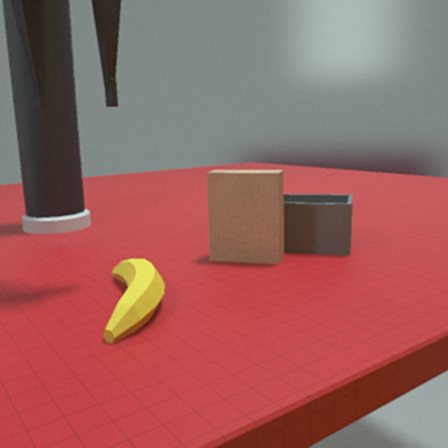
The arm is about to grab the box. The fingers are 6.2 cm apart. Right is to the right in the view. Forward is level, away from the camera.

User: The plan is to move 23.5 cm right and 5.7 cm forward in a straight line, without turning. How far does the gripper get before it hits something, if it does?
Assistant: All the way
